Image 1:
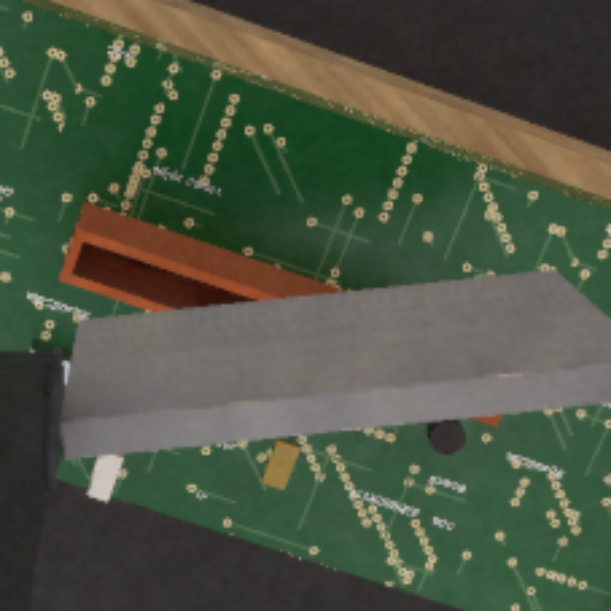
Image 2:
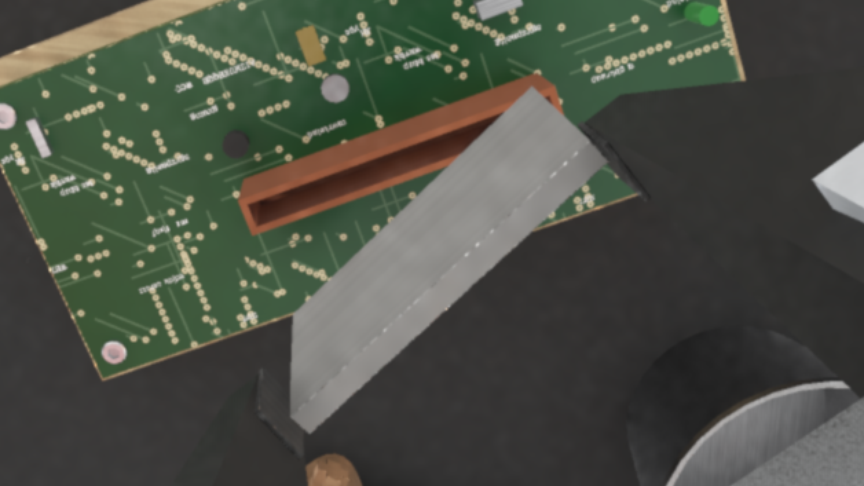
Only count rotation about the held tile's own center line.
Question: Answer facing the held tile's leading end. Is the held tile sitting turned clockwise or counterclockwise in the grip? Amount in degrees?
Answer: 6 deg clockwise
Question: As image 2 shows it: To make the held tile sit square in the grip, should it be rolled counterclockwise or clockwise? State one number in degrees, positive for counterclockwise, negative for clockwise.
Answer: -6
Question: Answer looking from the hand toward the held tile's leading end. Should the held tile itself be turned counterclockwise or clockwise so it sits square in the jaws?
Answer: clockwise
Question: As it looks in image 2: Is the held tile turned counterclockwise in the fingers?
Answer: yes
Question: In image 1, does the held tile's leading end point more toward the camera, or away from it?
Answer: away
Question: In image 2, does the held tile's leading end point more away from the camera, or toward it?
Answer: away
